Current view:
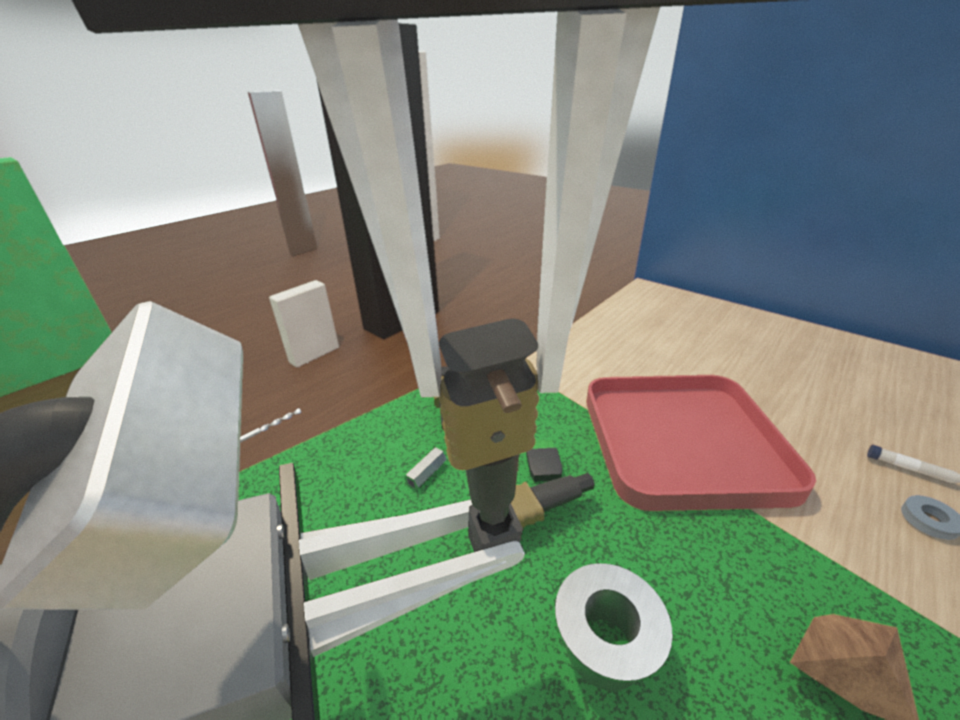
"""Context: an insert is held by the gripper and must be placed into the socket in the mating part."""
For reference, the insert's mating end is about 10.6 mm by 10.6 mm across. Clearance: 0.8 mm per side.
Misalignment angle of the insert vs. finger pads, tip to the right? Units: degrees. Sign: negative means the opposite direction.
0
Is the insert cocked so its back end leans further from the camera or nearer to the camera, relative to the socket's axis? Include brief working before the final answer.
If it were straight, the insert would be seen about 29° from end-on
It's seen about 27° from end-on
Its back end leans 29 - 27 = 2° nearer to the camera, so its tip points further from the camera
=> nearer
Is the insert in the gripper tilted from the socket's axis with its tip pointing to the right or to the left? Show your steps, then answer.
Tip at [493, 510]
50 mm back along its center line: [490, 429]
If it were straight, that would be at [501, 425]
The difference has a component of 9.9 px to the left
At about 3.39 px/mm, that's 9.9 / 3.39 = 2.9 mm
Its back end leans asin(2.9 / 50) = 3° that way, so its tip points to the right
=> right
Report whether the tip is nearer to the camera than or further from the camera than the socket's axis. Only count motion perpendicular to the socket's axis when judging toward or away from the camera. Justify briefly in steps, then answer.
Tip at [493, 510], socket at [495, 517]
Gap along the axis ≈ 7.9 mm
Pushed straight in, it lands at [492, 521]
Its miss has a component of 3.7 px nearer to the camera
Scale that way ≈ 2.44 px/mm
Offset = 3.7 / 2.44 = 1.5 mm
=> nearer
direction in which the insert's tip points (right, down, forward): [0.04, 0.72, 0.70]
